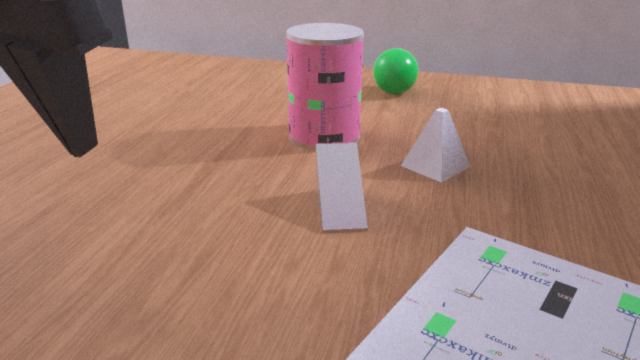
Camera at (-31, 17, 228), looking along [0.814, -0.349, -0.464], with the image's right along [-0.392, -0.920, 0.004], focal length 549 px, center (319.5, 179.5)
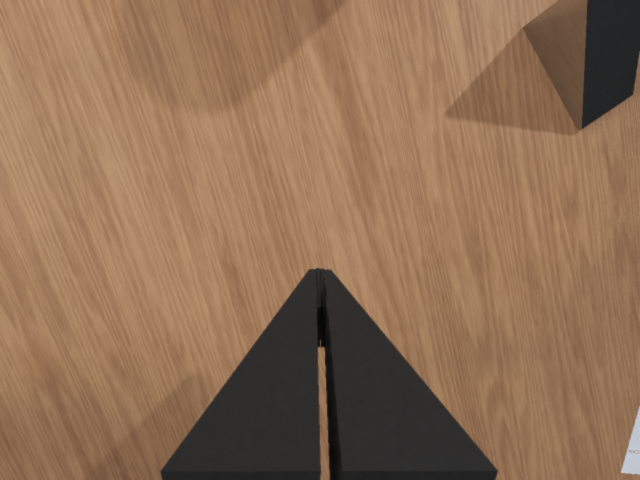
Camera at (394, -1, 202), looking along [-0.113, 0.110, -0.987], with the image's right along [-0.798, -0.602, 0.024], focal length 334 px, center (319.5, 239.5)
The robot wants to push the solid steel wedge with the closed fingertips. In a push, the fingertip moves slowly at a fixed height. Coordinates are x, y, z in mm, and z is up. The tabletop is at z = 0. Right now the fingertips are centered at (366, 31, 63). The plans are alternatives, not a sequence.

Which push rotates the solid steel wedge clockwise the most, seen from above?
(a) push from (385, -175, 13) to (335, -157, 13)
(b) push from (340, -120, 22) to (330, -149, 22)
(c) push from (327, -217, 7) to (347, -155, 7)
(b)

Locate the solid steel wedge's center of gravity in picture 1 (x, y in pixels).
(338, 187)

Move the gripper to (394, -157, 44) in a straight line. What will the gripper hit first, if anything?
Nothing
